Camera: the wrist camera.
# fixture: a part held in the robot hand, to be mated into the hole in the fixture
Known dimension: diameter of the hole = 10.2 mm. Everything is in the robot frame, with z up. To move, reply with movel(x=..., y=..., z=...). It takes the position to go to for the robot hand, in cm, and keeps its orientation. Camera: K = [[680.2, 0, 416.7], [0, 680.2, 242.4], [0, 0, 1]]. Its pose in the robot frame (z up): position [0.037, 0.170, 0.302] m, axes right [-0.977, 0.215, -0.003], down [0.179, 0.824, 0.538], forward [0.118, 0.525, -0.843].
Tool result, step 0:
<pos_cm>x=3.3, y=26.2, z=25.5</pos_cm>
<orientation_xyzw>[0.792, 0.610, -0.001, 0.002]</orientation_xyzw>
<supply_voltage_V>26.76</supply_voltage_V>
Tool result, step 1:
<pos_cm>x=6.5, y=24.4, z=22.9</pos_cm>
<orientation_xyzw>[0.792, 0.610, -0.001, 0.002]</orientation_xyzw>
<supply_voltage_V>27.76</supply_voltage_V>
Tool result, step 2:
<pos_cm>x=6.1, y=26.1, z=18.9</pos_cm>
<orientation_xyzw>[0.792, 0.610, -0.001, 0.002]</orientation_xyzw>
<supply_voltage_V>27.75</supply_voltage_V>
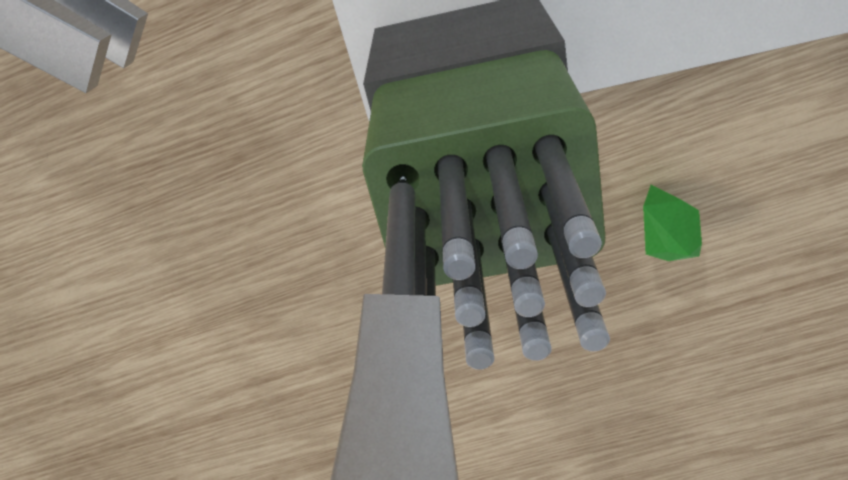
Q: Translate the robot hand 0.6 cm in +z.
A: movel(x=6.1, y=26.1, z=19.5)
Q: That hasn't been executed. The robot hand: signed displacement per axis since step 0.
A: x=2.8, y=-0.1, z=-6.6
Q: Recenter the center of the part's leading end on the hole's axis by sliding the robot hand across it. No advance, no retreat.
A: movel(x=6.1, y=26.2, z=18.9)
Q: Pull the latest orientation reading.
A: [0.792, 0.610, -0.001, 0.002]
